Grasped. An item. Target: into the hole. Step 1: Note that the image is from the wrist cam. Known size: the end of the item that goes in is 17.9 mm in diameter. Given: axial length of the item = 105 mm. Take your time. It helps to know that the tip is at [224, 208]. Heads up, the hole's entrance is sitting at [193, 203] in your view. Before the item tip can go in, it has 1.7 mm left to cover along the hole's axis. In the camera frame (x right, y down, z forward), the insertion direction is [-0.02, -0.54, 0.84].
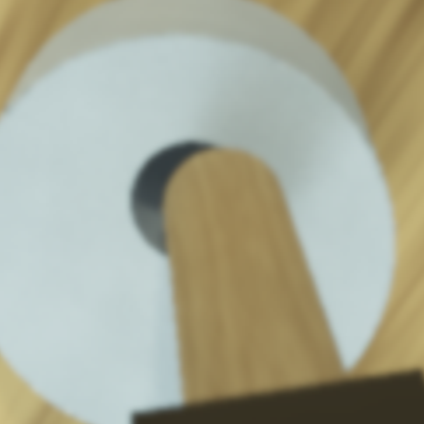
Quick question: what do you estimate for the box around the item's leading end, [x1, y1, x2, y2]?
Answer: [163, 147, 285, 265]
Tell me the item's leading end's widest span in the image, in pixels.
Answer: 122 px
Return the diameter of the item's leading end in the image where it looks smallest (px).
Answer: 117 px
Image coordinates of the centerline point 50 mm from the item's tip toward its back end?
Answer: [257, 358]
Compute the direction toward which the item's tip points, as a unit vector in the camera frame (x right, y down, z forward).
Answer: [-0.09, -0.53, 0.84]
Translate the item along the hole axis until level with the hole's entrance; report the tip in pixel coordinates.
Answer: [224, 204]
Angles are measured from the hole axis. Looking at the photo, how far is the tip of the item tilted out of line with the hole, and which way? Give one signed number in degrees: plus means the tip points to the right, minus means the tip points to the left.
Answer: -4°
